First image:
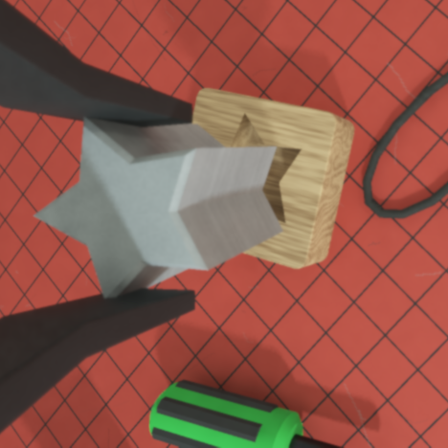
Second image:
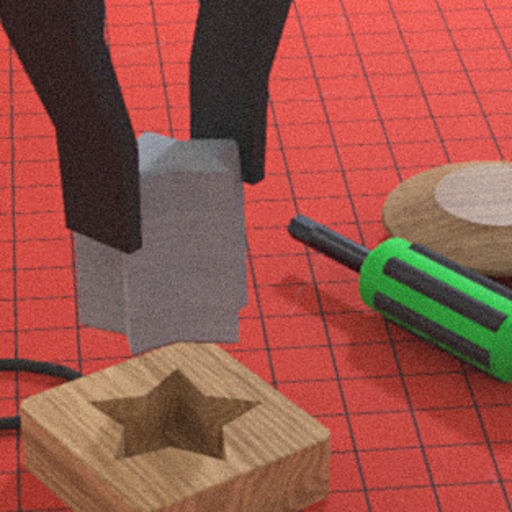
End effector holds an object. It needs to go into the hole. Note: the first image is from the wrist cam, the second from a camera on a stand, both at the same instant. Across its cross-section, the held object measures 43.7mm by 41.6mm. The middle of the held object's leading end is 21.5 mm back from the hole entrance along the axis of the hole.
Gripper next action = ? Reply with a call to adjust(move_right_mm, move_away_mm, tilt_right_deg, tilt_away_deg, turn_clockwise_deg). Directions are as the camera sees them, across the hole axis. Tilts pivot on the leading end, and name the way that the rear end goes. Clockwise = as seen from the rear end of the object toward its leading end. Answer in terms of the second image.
adjust(0.2, -9.0, 1, -11, 15)
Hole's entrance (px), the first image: (249, 175)
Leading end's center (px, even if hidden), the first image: (226, 191)
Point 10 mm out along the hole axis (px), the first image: (232, 173)
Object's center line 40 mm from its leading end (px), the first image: (139, 209)
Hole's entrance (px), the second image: (173, 418)
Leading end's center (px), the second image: (170, 327)
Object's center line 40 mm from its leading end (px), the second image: (163, 175)
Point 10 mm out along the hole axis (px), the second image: (172, 384)
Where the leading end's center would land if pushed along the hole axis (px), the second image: (172, 398)
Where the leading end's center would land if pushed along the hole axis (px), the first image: (264, 191)

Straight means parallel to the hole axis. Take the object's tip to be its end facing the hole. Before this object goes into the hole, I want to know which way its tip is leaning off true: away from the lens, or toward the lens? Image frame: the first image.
Away from the lens

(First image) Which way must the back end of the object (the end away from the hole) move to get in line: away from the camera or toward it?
Away from the camera

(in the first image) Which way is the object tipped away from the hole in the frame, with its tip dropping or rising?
rising
